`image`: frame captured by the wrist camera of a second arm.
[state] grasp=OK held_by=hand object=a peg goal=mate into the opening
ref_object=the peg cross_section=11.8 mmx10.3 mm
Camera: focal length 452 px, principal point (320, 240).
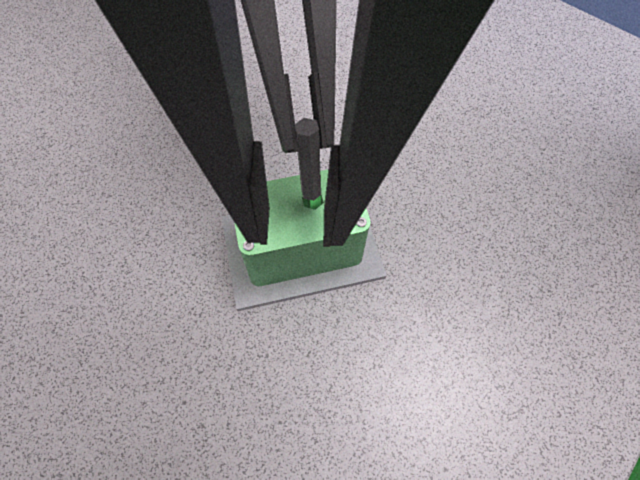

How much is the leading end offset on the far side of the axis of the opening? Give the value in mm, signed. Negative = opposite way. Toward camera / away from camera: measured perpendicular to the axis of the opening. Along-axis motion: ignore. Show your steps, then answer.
Leading end at (311, 192), opening at (312, 200)
Gap along the axis ≈ 13.2 mm
Pushed straight in, it lands at (311, 204)
Its miss has a component of 4.7 px towards the camera
Scale that way ≈ 1.45 px/mm
Offset = 4.7 / 1.45 = 3.2 mm
So: -3.2
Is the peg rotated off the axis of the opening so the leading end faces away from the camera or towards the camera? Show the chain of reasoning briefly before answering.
If it were straight, the peg would be seen about 33° from end-on
It's seen about 35° from end-on
Its upper end leans 35 - 33 = 2° away from the camera, so its leading end points towards the camera
So: towards
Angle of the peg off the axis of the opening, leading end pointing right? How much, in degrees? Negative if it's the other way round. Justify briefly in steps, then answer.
Leading end at (311, 192)
50 mm back along its center line: (306, 129)
If it were straight, that would be at (310, 132)
The difference has a component of 3.5 px left
At about 2.16 px/mm, that's 3.5 / 2.16 = 1.6 mm
Its upper end leans asin(1.6 / 50) = 2° that way, so its leading end points right
So: 2
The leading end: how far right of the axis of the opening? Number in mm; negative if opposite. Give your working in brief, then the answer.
Leading end at (311, 192), opening at (312, 200)
Gap along the axis ≈ 13.2 mm
Pushed straight in, it lands at (311, 204)
Its miss has a component of 1.3 px left
Scale that way ≈ 1.7 px/mm
Offset = 1.3 / 1.7 = 0.8 mm
So: -0.8
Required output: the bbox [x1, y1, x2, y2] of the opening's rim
[301, 190, 323, 209]
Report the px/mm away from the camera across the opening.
1.4
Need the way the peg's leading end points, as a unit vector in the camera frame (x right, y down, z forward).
[0.02, 0.49, 0.87]
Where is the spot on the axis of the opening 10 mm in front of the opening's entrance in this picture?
(312, 190)
